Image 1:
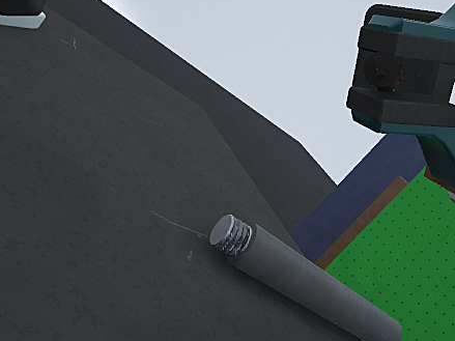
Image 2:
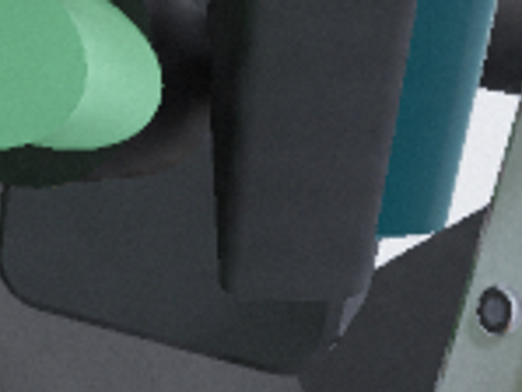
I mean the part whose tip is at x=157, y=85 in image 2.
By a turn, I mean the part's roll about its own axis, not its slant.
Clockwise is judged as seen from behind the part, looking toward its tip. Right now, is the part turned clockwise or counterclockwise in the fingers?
clockwise
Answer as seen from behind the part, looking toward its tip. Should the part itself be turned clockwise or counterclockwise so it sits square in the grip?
counterclockwise
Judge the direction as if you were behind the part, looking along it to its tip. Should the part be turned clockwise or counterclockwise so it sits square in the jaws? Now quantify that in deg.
18 deg counterclockwise
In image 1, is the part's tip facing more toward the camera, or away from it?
toward
